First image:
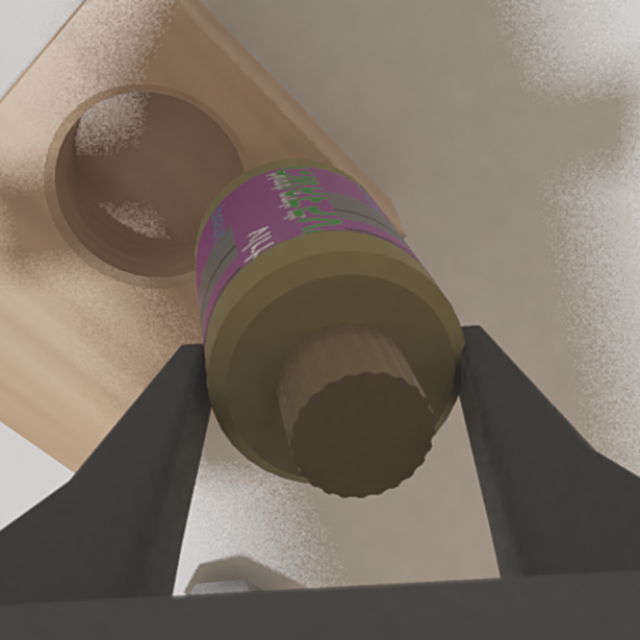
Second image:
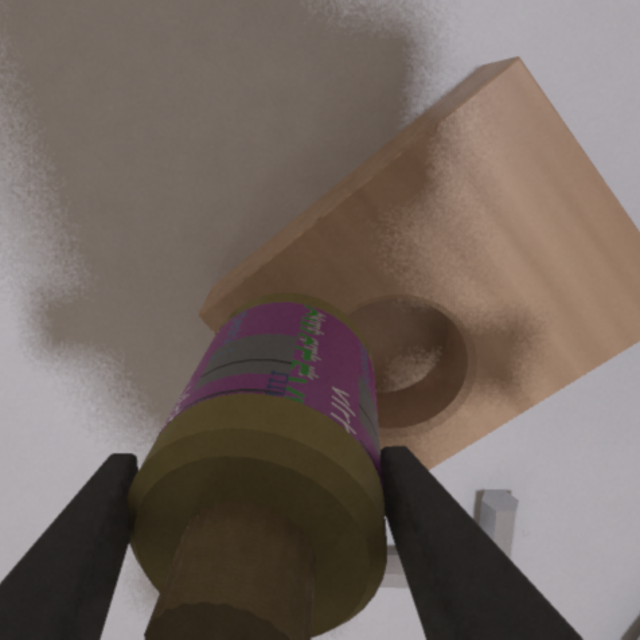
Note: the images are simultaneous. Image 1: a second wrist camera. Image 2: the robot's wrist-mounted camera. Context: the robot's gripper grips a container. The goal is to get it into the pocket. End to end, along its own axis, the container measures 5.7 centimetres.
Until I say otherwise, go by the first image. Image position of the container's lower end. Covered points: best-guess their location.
[291, 252]
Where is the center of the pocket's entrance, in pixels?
[151, 192]
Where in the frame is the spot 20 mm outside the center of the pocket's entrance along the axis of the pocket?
[137, 234]
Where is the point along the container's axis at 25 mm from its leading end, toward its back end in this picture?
[315, 315]
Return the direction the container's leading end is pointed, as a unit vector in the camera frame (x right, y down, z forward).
[-0.17, -0.48, 0.86]
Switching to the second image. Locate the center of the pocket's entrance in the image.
[394, 369]
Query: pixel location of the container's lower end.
[291, 363]
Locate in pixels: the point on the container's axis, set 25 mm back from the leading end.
[272, 444]
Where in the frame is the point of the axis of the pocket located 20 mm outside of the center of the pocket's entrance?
[414, 421]
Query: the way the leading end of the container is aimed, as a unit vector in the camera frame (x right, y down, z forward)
[0.17, -0.32, 0.93]
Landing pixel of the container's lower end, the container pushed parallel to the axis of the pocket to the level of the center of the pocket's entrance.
[292, 335]
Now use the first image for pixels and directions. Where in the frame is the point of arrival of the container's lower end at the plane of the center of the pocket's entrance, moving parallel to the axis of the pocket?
[288, 225]
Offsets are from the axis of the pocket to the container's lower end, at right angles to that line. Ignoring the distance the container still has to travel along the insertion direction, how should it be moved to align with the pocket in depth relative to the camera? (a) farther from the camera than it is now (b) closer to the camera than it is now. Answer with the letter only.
b
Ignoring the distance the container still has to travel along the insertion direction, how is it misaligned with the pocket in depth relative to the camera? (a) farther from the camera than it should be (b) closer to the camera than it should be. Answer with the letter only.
a
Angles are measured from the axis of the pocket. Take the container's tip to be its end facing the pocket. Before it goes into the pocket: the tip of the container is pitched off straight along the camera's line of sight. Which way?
Away from the lens
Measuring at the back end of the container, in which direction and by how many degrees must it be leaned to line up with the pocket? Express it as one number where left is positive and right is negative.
+5°
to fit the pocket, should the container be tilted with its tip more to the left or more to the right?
right
